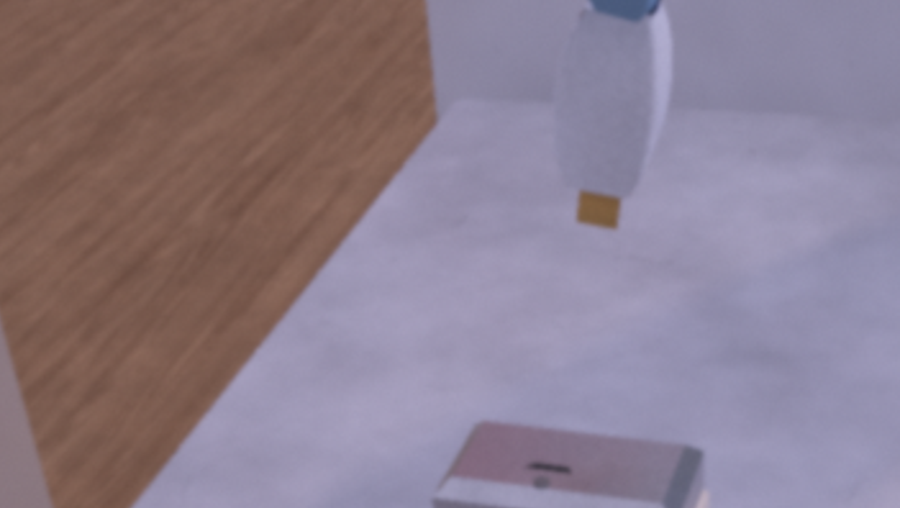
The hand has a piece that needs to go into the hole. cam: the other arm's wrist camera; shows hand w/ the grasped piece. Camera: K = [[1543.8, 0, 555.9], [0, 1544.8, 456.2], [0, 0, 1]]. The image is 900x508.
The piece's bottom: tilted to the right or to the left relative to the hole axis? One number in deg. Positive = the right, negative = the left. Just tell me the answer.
-8
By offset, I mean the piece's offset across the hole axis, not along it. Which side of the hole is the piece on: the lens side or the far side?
the far side
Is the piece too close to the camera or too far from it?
Too far
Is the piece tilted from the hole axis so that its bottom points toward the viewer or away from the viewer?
Away
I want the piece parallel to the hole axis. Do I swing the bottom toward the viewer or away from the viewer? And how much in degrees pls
3° toward
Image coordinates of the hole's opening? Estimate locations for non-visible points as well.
(549, 467)
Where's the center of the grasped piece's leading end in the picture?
(597, 224)
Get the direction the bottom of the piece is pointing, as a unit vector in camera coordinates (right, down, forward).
[-0.09, 0.80, 0.59]
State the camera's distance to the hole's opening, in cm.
18.2 cm
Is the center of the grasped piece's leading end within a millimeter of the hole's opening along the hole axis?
No
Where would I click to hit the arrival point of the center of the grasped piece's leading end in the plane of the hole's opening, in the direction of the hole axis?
(601, 367)
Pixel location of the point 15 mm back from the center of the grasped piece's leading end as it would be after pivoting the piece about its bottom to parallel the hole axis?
(593, 107)
